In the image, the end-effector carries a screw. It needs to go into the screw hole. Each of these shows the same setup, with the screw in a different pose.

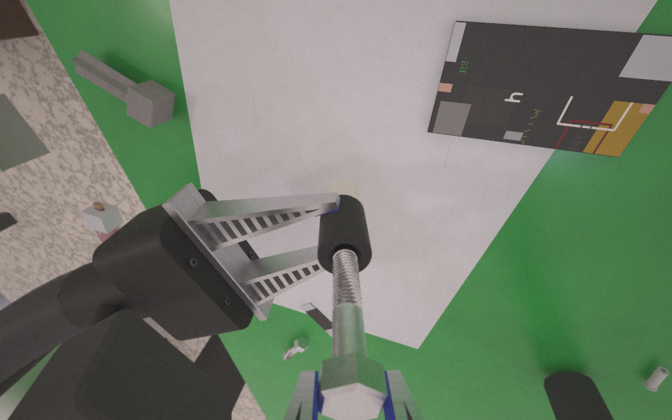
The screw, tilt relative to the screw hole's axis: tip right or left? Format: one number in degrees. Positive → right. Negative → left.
0
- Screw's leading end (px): (345, 258)
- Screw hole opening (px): (344, 256)
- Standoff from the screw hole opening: 1.4 mm

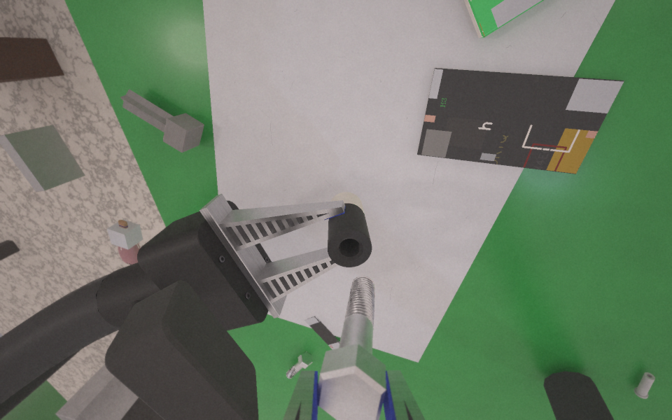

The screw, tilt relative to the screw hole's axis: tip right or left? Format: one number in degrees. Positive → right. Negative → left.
8
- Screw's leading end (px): (363, 286)
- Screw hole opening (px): (349, 249)
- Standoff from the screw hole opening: 29.9 mm

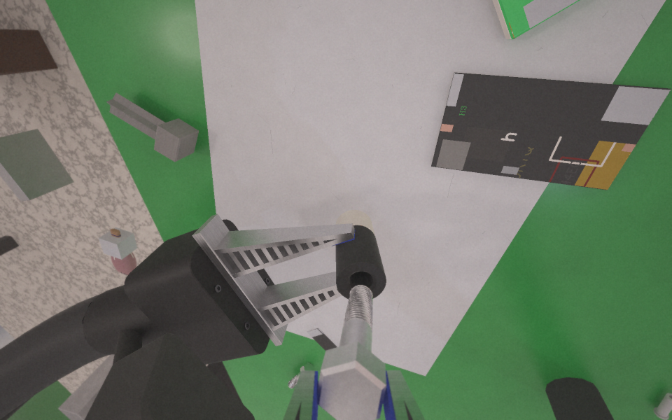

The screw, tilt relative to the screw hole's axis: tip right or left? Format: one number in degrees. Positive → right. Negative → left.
6
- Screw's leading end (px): (361, 295)
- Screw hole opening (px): (361, 283)
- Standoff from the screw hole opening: 7.5 mm
